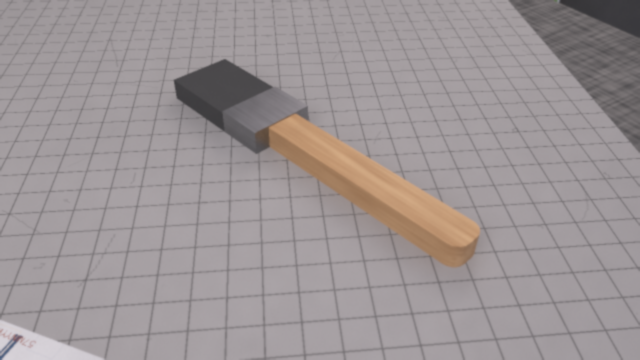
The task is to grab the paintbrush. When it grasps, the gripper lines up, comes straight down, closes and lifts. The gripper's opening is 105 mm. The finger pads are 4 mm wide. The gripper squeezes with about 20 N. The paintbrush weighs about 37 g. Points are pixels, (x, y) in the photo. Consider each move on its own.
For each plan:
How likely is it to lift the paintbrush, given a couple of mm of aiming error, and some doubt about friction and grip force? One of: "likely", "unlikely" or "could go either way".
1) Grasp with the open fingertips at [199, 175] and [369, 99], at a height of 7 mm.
likely
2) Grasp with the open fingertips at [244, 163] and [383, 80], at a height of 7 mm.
likely
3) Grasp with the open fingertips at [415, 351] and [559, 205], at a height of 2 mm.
unlikely
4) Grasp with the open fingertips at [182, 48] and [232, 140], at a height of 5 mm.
unlikely
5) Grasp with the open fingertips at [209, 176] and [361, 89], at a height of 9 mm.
likely
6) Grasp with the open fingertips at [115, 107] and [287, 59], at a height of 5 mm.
likely
